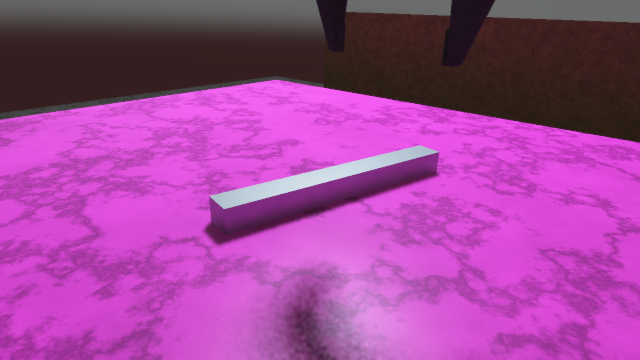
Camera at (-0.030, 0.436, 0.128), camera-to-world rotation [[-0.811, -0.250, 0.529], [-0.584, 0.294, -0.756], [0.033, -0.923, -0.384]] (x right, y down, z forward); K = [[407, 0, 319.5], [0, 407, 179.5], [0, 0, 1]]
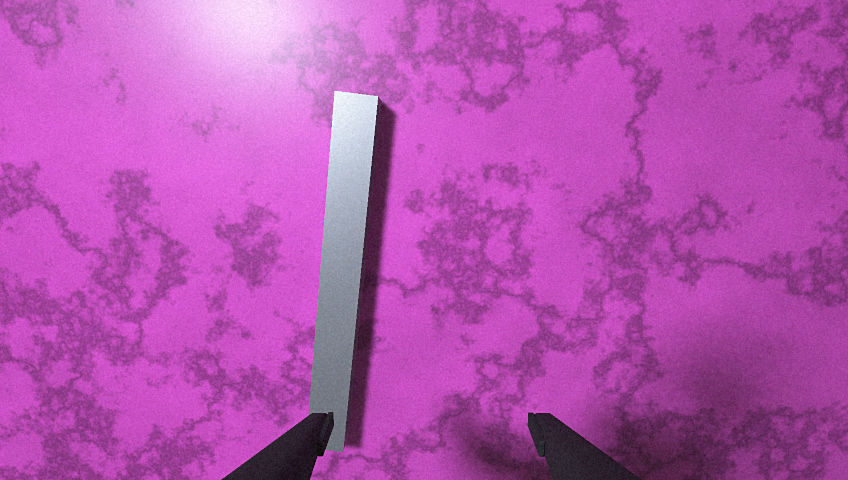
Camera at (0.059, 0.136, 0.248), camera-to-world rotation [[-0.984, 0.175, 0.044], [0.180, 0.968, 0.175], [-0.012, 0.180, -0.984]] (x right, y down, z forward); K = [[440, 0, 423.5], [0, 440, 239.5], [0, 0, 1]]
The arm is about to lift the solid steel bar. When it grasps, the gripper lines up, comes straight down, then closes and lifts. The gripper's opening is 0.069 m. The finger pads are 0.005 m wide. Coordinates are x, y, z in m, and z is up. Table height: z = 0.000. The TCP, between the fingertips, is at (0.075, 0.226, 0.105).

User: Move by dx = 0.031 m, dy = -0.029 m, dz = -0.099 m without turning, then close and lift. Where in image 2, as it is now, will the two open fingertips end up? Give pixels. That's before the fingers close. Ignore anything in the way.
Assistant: (306, 280) and (427, 279)

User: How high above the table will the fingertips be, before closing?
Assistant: 0.006 m

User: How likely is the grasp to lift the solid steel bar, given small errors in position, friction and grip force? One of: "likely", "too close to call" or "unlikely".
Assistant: likely

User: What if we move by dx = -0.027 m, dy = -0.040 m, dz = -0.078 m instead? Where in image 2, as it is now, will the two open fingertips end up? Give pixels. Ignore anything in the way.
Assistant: (400, 252) and (535, 252)

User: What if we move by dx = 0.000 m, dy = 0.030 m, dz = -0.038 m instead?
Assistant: (365, 429) and (518, 429)
